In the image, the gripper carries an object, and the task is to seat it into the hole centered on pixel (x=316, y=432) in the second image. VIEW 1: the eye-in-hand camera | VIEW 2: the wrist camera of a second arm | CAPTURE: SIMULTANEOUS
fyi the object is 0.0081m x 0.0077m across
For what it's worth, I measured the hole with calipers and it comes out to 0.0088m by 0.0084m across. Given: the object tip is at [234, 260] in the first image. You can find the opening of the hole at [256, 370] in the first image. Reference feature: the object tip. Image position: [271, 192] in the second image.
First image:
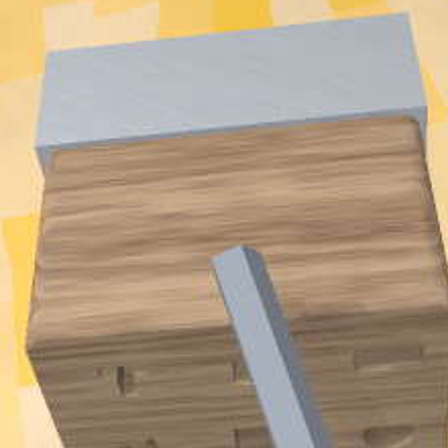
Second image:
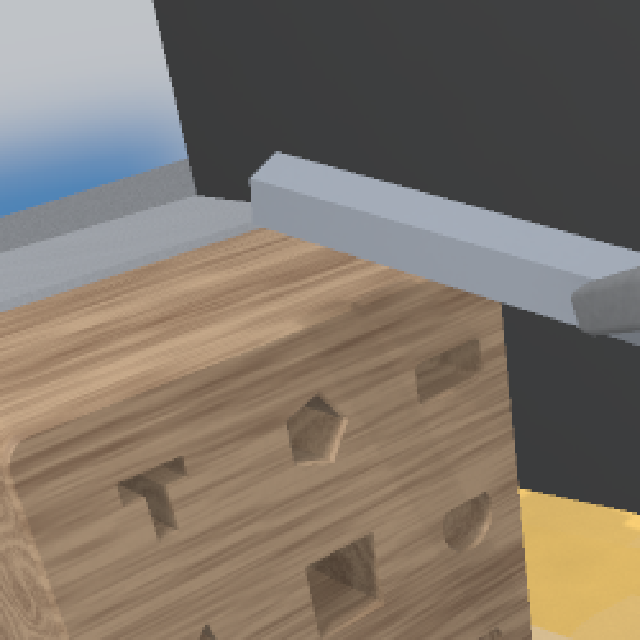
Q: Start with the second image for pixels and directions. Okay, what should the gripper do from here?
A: Tilt the object's rear end 5° toward the top of the picture and 19° nearer to the camera, pivoting on its leading end. Move the object 25.6 mm toward the bottom of the picture and 14.5 mm further from the camera. Then slide it straight in.
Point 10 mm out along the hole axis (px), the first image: [258, 416]
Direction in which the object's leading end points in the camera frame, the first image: [-0.28, -0.85, 0.44]
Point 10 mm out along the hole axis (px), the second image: [367, 449]
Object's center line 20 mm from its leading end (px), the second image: [421, 237]
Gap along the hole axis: 1.4 mm
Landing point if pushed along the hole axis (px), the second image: [264, 191]
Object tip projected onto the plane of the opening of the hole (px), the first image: [234, 254]

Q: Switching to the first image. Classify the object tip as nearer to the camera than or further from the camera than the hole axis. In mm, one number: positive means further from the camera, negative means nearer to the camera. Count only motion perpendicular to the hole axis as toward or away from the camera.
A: -29.3

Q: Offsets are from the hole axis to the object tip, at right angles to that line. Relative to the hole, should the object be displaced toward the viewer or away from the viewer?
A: Away from the viewer

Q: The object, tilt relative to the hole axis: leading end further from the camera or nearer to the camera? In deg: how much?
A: 12° nearer

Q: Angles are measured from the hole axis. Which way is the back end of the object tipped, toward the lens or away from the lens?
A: Away from the lens
